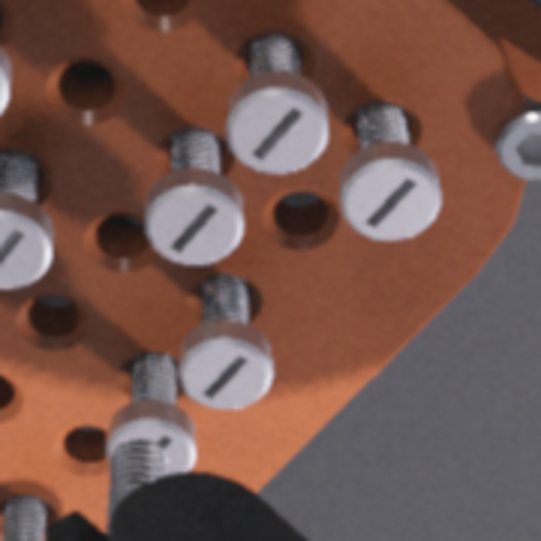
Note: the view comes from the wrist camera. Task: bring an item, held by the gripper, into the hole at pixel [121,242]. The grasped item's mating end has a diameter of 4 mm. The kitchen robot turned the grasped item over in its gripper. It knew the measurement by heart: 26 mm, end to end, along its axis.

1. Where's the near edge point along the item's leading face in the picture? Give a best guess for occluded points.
(140, 436)

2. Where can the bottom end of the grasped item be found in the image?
(139, 457)

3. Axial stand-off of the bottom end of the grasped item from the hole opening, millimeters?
30.4 mm

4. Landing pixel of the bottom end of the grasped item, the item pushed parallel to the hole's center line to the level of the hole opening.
(153, 206)

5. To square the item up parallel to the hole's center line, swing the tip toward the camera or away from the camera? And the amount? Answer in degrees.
0°

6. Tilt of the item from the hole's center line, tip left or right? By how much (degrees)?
0°

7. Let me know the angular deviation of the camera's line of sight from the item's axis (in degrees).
43

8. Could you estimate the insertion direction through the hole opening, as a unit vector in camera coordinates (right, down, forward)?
[0.05, -0.55, 0.83]

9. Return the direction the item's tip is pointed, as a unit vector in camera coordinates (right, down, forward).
[0.05, -0.55, 0.83]

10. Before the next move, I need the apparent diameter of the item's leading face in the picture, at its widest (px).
55

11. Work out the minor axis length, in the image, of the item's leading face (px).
40

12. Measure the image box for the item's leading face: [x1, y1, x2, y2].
[111, 437, 166, 477]

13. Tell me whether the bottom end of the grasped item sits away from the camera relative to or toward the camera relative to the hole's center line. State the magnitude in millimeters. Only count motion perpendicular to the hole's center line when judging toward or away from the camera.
4.0 mm toward

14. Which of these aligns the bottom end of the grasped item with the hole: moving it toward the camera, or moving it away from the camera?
away
